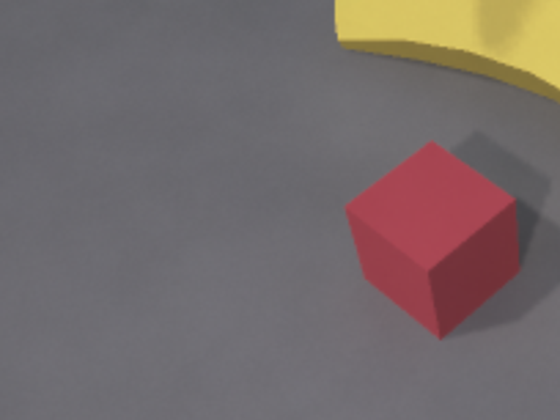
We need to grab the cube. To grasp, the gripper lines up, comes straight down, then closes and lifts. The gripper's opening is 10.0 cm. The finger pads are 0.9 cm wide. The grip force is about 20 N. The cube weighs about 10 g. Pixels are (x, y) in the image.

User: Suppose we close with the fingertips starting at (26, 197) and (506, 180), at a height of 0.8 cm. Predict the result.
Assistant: A finger catches its edge, and pushes it aside.
